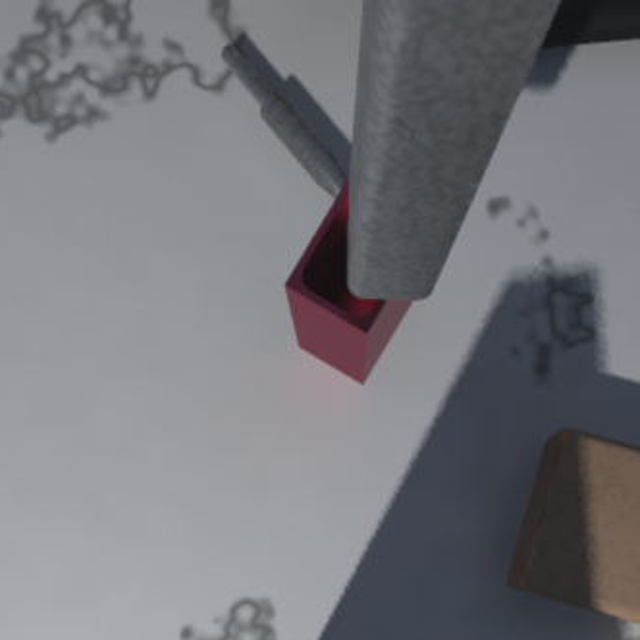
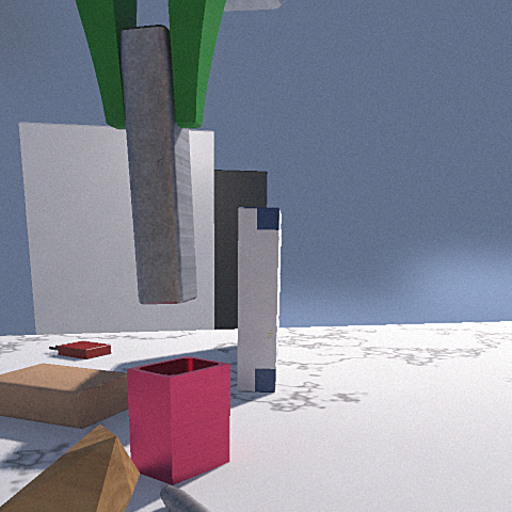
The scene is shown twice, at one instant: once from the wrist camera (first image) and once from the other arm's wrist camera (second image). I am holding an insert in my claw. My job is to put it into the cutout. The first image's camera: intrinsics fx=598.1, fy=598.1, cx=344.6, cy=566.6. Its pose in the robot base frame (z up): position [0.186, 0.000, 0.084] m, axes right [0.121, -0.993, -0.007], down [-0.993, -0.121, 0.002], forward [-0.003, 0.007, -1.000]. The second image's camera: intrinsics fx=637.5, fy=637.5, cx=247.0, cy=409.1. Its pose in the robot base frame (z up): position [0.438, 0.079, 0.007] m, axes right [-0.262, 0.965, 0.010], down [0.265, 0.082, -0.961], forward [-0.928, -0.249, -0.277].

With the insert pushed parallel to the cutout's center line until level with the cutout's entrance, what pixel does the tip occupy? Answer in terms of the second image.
[170, 360]
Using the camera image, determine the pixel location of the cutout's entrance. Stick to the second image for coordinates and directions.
[179, 366]
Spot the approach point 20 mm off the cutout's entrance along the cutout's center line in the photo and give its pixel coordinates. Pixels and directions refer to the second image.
[178, 303]
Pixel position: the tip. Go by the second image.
[169, 301]
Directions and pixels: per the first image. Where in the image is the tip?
[391, 233]
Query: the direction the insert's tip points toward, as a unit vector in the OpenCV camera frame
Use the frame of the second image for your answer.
[0.03, 0.97, 0.24]
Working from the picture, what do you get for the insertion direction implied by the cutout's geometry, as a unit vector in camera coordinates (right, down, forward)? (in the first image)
[0.01, 0.00, 1.00]
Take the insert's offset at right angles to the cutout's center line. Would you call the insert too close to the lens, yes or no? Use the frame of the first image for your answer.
Yes
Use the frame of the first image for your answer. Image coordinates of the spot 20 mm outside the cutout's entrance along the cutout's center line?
[362, 188]
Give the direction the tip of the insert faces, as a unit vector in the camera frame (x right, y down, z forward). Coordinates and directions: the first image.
[-0.04, -0.03, 1.00]
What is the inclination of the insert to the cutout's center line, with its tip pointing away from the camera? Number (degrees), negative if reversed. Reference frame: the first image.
2
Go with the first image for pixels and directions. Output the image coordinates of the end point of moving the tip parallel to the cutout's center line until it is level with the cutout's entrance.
[384, 287]
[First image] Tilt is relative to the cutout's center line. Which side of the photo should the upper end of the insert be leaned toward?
The left.
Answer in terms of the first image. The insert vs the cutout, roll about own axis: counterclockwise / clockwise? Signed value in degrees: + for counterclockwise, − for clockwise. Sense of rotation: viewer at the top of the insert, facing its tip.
30
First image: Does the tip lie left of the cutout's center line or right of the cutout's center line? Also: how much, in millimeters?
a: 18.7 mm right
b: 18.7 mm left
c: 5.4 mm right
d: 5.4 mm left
c
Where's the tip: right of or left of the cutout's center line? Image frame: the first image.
right
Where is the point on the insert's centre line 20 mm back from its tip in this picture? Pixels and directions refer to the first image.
[409, 156]
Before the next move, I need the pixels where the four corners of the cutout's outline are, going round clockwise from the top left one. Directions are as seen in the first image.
[356, 179], [425, 219], [364, 323], [295, 282]
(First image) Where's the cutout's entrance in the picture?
[360, 251]
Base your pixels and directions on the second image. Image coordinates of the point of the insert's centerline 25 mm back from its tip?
[164, 221]
